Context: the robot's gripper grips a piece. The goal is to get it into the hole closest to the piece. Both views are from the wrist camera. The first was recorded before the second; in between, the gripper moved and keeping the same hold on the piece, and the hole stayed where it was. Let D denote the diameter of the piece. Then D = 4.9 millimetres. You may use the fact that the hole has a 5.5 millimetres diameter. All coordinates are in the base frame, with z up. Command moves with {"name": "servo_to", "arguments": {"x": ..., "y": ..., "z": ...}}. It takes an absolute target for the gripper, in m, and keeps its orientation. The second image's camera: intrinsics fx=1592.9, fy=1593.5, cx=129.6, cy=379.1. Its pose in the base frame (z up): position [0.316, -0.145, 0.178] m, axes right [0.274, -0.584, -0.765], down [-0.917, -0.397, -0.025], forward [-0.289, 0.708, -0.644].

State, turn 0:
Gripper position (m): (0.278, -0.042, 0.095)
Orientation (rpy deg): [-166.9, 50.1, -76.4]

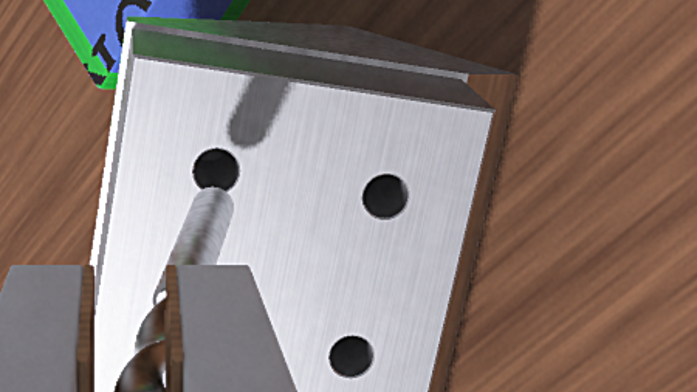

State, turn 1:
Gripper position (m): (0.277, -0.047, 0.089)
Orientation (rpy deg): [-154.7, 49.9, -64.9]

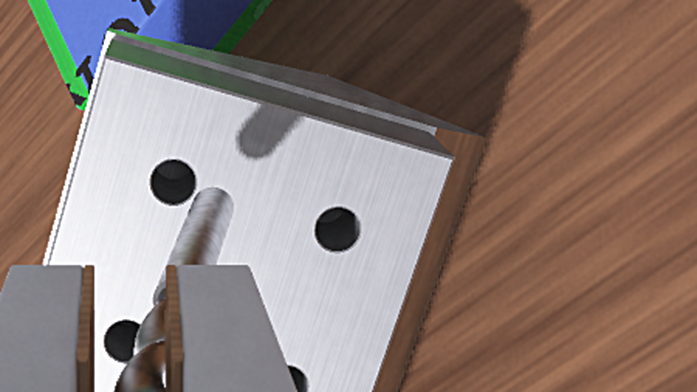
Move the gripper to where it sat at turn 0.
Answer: {"name": "servo_to", "arguments": {"x": 0.278, "y": -0.042, "z": 0.095}}
